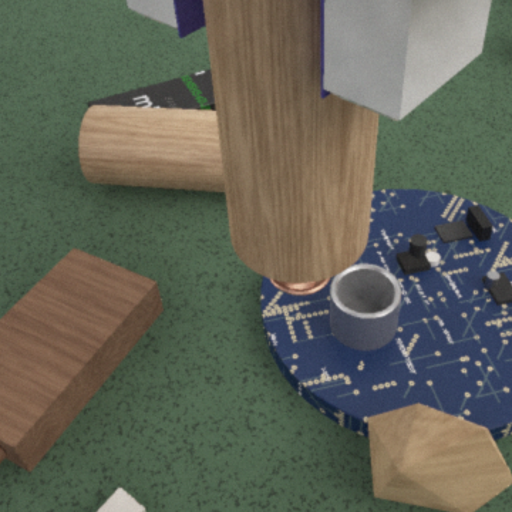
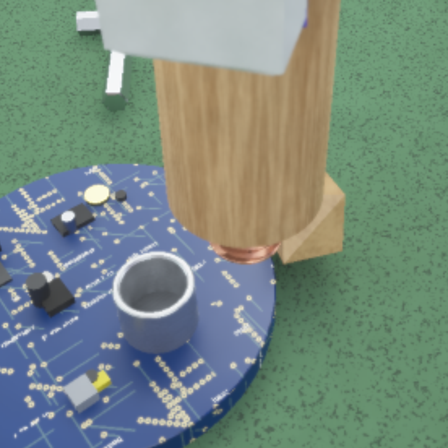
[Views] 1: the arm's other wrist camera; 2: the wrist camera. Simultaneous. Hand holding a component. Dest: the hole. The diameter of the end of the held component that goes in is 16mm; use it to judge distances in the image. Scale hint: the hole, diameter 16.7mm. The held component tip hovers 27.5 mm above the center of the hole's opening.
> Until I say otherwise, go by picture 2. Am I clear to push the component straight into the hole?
No. Move the component 22 mm left and 13 mm to the far side. Then slide it straight in.
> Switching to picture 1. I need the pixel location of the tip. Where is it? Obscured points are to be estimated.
(299, 271)
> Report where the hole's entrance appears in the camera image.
(365, 289)
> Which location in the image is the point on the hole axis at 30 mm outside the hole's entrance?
(371, 212)
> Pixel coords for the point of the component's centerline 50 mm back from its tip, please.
(297, 97)
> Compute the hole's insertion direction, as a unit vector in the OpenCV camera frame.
[0.03, 0.74, 0.67]
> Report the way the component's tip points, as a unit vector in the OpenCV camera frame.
[0.03, 0.72, 0.69]
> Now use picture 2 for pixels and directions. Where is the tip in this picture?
(245, 237)
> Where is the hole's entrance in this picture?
(153, 282)
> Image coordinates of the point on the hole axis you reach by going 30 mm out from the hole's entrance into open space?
(137, 198)
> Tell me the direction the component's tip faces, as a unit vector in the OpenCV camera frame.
[0.01, 0.75, 0.66]
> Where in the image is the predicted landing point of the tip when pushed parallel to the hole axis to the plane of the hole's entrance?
(248, 314)
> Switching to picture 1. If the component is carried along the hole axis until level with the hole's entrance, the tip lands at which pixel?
(301, 340)
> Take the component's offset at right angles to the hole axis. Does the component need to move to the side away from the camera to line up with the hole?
Yes
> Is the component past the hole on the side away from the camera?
No
